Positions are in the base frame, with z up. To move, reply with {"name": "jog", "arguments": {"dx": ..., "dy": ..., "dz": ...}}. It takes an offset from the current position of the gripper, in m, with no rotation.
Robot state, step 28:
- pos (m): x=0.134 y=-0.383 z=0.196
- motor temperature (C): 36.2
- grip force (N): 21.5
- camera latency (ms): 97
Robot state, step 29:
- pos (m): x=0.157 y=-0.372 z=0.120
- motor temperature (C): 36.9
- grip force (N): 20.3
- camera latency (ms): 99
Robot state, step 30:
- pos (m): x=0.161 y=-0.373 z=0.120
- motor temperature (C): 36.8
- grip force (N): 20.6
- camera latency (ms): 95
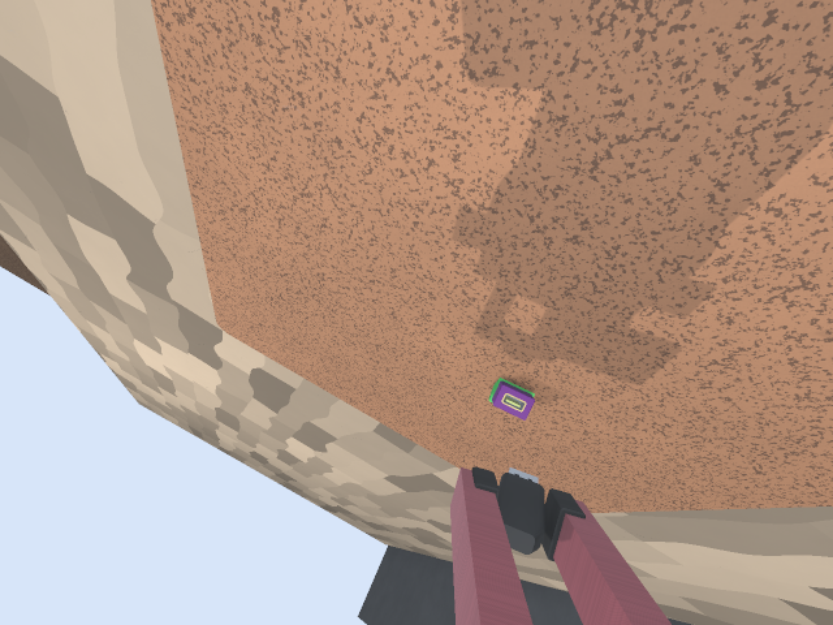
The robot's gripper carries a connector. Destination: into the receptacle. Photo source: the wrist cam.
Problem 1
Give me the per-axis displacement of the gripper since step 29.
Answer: x=0.004 y=-0.001 z=0.000

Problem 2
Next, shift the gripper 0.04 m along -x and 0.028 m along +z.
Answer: {"name": "jog", "arguments": {"dx": -0.040, "dy": 0.000, "dz": 0.028}}
